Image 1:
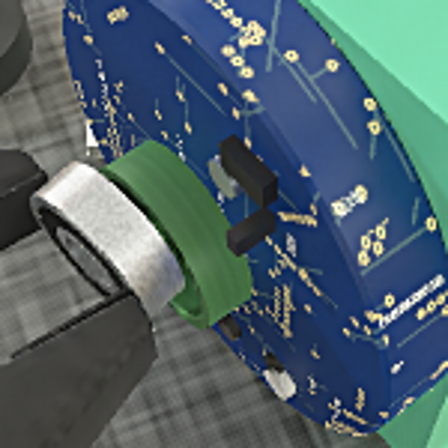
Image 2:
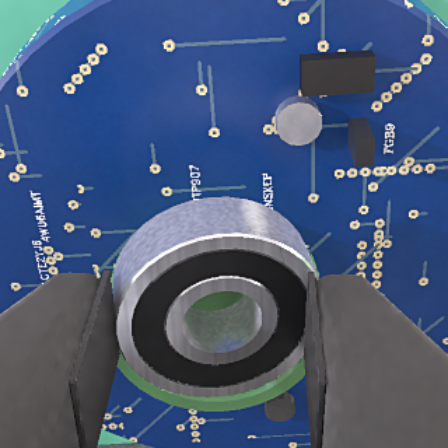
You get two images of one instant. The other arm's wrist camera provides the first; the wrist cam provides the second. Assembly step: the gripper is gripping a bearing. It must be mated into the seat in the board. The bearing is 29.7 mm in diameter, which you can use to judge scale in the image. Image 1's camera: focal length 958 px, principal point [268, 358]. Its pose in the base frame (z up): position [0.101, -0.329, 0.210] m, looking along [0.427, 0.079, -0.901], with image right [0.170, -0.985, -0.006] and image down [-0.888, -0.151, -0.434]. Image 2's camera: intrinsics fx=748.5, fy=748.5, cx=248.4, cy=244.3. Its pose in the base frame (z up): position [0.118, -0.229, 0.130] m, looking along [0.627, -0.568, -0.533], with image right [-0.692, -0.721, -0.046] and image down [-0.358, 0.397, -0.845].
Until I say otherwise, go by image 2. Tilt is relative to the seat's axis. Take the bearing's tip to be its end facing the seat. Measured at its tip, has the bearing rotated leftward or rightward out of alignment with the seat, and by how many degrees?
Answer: Leftward, 8°

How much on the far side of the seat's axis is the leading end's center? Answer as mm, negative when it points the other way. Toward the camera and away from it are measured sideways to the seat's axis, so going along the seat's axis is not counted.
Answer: -12.6

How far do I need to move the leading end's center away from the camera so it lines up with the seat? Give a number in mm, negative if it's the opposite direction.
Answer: 12.6

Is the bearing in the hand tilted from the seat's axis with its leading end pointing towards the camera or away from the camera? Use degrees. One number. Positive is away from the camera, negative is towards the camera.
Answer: -3
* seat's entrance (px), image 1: [152, 251]
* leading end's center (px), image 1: [126, 228]
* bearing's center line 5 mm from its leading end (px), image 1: [105, 246]
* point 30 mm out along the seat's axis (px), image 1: [19, 338]
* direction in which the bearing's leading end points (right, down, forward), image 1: [0.69, -0.68, 0.26]
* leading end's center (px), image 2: [213, 282]
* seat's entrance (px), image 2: [215, 330]
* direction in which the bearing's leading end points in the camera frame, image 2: [-0.18, -0.57, 0.81]
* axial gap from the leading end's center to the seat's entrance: 4.2 mm
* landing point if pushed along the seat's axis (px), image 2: [213, 266]
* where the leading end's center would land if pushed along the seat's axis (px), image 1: [145, 216]

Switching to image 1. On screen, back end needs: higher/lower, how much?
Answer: Higher, 8°

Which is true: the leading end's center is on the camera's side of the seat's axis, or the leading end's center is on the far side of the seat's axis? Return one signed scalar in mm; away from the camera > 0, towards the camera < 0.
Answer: -11.0

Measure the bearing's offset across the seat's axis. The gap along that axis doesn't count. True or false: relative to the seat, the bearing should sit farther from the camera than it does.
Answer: True
